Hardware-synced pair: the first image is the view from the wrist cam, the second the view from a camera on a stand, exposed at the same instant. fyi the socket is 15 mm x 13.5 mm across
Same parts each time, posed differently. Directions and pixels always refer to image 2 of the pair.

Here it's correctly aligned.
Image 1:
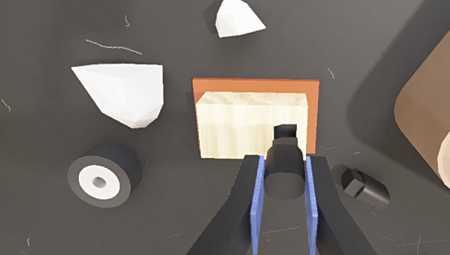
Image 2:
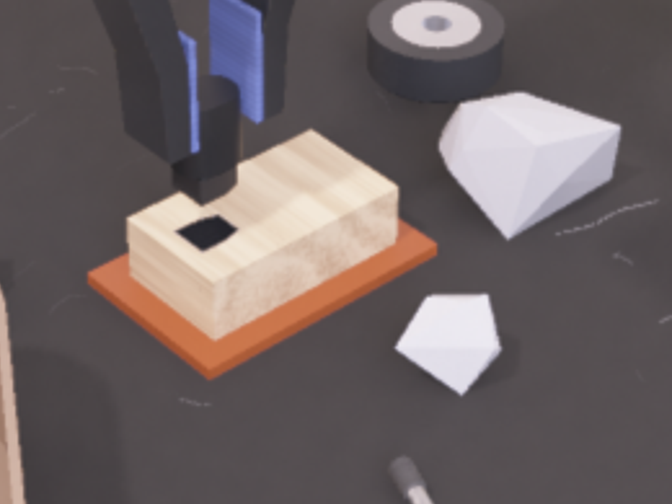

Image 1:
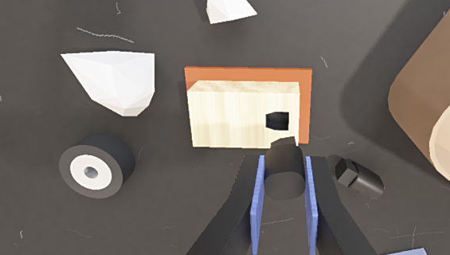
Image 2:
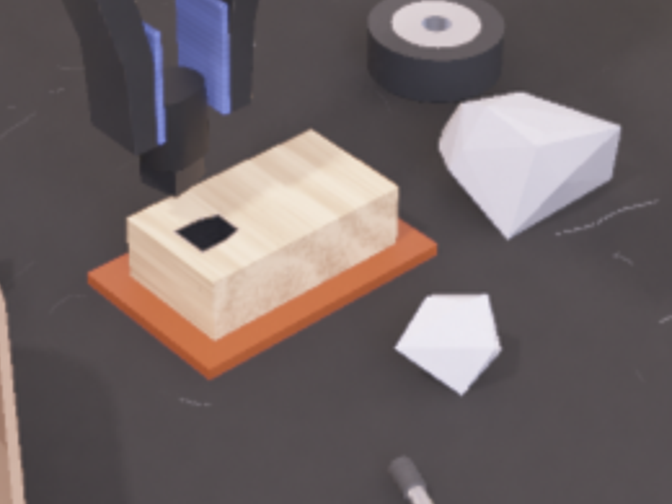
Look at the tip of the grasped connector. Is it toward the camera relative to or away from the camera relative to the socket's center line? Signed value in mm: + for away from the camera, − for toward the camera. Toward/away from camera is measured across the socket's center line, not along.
4

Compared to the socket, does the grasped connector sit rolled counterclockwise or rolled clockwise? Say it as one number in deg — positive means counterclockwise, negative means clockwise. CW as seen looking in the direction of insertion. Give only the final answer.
12

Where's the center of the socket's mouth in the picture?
[208, 231]
